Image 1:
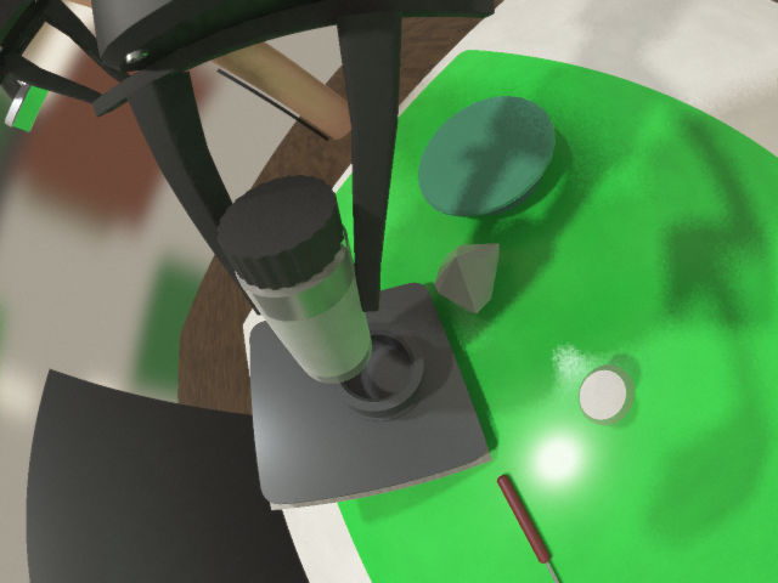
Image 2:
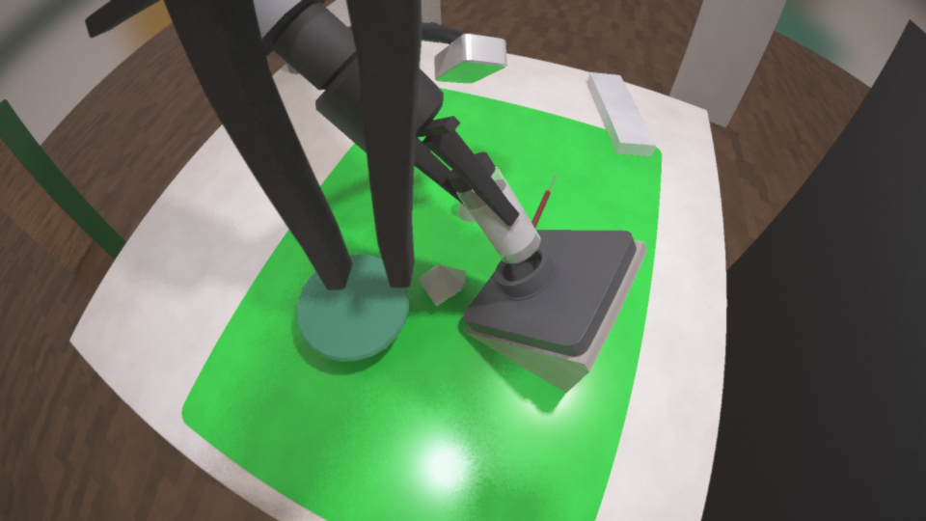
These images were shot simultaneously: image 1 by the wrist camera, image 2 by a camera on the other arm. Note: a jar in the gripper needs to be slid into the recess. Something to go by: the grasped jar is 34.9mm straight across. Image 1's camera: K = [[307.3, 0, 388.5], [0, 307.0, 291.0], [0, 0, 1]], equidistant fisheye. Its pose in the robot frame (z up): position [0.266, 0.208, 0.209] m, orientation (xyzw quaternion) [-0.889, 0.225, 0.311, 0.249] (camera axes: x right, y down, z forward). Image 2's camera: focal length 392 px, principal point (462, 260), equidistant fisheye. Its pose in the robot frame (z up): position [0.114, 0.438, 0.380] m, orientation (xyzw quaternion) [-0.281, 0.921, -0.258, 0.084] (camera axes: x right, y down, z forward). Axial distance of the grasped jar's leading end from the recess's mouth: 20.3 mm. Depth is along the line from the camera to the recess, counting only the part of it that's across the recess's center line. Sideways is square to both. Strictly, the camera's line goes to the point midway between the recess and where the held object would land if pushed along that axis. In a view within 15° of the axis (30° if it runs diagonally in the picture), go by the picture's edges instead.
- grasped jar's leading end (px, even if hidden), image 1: (335, 349)
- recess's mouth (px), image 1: (374, 364)
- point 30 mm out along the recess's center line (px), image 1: (365, 338)
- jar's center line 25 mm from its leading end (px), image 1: (322, 323)
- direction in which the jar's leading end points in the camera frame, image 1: [0.06, 0.58, 0.81]
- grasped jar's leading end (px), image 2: (521, 249)
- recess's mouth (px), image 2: (520, 263)
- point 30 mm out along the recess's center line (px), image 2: (504, 237)
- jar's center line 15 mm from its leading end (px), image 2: (513, 235)
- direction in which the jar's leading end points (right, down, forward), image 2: [0.53, 0.71, 0.46]
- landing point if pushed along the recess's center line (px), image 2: (532, 267)
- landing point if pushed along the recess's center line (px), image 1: (344, 365)
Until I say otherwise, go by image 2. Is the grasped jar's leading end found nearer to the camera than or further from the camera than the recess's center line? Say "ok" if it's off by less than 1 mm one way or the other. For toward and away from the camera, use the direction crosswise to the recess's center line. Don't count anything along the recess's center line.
nearer
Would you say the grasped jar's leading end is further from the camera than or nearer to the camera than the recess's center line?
nearer
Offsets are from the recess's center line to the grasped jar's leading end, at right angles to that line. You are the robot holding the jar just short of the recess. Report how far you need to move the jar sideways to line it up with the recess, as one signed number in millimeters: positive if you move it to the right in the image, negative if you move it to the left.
-7 mm
